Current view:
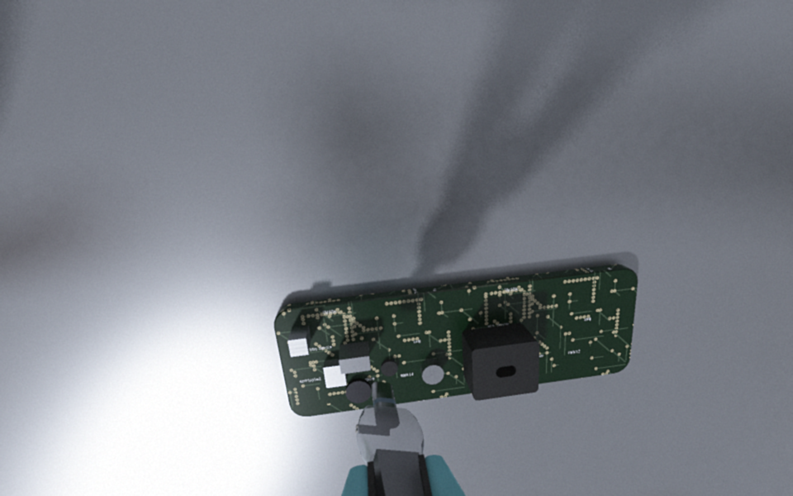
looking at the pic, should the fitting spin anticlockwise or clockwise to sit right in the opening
anticlockwise

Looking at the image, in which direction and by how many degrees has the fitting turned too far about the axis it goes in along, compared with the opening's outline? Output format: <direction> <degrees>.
clockwise 18

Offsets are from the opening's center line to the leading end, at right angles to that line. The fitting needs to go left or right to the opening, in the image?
Right

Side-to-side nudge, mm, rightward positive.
31.5 mm

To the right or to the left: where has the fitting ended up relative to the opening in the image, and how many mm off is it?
To the left, 31.5 mm

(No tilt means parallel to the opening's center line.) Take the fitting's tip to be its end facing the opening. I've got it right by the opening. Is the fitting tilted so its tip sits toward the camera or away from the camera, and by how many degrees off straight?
Tip toward the camera, 2°

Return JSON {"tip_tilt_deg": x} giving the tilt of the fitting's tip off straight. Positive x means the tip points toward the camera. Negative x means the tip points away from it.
{"tip_tilt_deg": 2}

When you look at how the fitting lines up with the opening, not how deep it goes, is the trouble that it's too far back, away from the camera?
No

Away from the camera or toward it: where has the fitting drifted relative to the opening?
Toward it

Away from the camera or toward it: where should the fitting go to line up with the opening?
Away from it
